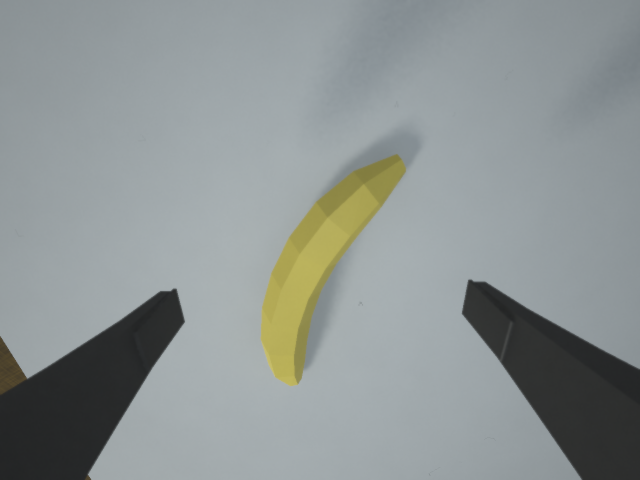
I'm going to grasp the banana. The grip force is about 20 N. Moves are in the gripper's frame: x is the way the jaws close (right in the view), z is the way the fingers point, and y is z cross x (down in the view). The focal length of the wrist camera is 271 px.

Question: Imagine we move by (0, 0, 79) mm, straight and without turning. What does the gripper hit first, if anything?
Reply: The table

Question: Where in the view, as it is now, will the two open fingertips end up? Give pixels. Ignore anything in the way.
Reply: (240, 231) and (400, 226)

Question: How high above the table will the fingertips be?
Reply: -28 mm

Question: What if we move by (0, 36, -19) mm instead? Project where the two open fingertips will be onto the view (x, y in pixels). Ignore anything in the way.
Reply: (177, 429) and (475, 420)

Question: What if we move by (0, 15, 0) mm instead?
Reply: (190, 339) and (457, 331)

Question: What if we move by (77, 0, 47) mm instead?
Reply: (371, 247) and (567, 241)

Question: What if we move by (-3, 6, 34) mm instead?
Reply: (210, 275) and (419, 268)
